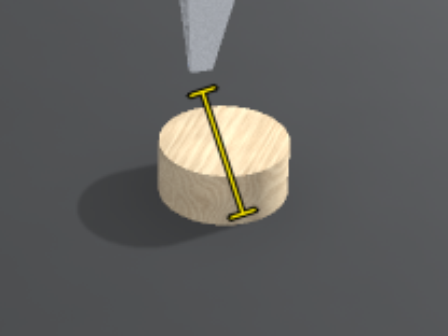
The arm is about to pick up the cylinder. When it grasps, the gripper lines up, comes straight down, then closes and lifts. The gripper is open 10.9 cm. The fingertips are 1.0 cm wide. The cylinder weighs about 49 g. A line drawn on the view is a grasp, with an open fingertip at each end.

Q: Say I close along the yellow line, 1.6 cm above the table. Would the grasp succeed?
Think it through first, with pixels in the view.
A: Open fingertips: (202, 91) and (243, 213)
Way in: clear.
The fingers overlap it by 1.1 cm from their tips.
Width at the pads: 6.1 cm
Once gripped, the pads press on it head-on.
Weight: about 49 g
Center of mass: (223, 164), 0.1 cm horizontally from the middle of where it's gripped
The pads can hold that.
Answer: Yes.
